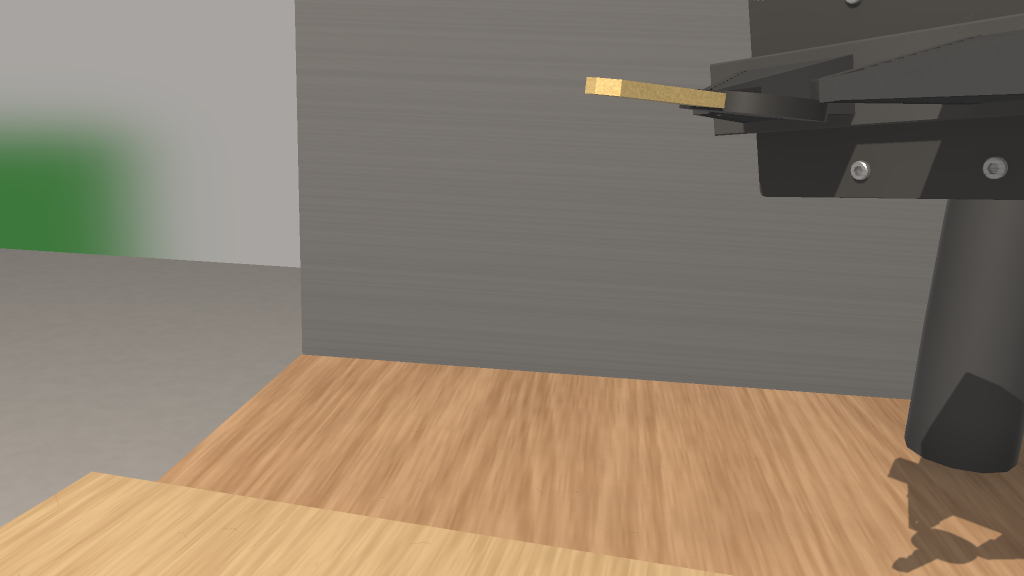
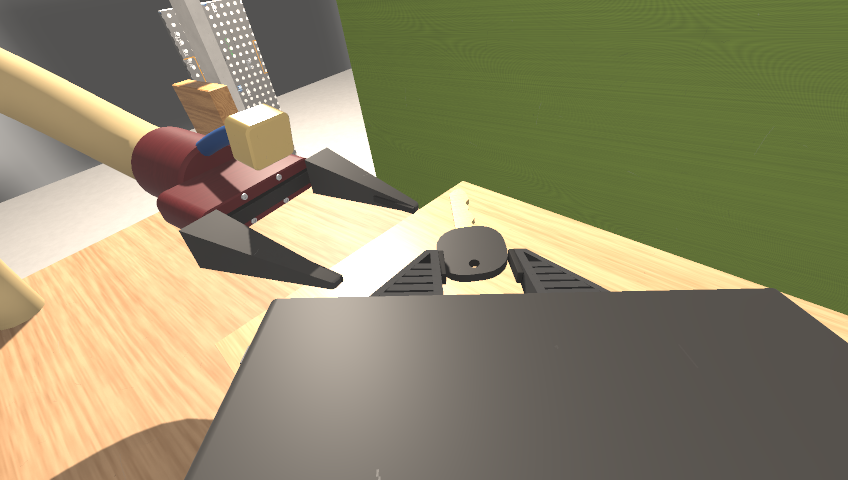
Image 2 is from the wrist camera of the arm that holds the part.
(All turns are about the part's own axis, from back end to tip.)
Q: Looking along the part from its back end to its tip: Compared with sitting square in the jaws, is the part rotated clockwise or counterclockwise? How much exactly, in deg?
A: Counterclockwise, 7.5 degrees
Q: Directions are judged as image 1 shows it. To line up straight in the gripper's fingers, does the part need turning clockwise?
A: No
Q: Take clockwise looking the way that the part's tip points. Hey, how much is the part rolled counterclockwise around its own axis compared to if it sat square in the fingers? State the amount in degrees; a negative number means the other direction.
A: +7.5
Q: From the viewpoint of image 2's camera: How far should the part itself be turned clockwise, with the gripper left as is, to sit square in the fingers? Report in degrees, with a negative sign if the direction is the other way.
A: +7.5
